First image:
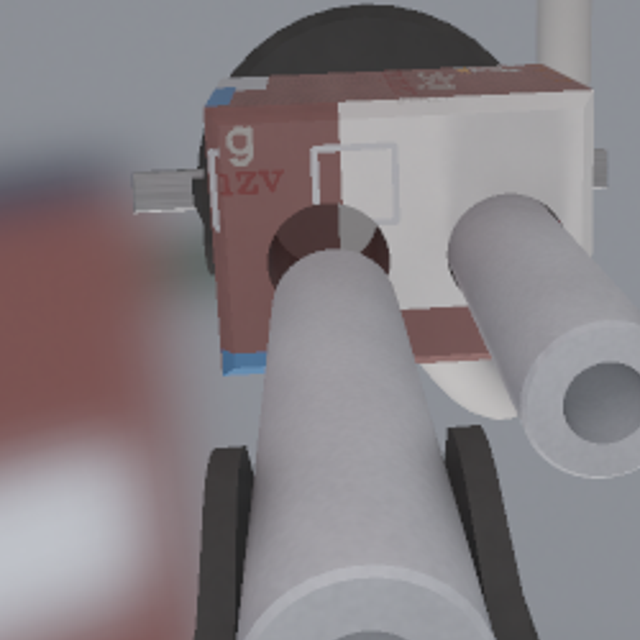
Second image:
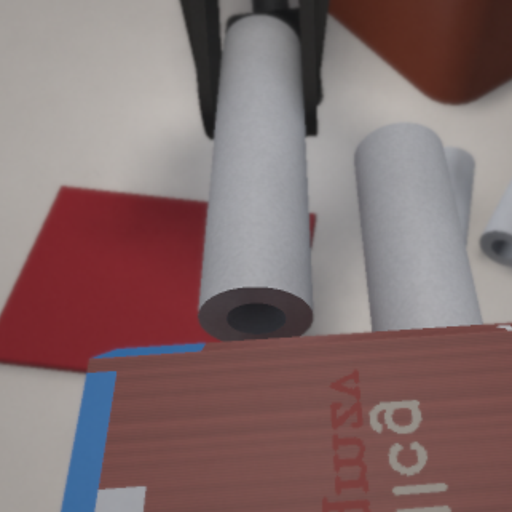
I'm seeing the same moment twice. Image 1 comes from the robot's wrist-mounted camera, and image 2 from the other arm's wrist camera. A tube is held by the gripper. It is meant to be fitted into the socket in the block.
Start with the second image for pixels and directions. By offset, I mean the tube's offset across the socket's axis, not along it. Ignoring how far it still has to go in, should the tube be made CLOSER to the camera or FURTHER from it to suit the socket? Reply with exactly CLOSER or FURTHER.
FURTHER

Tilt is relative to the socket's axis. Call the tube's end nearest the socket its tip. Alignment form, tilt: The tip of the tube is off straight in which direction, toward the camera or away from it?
The tip is off straight by 2.5° toward the camera.

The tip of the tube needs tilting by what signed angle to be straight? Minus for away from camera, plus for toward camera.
-2.5°
